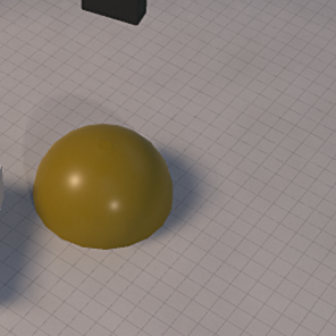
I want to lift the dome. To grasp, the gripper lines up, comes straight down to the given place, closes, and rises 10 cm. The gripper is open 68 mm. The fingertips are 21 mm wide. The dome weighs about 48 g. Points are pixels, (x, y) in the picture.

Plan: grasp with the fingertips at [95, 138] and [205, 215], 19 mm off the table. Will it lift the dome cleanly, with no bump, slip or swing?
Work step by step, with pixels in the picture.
Way in: a finger hits the dome at [83, 131].
Answer: No
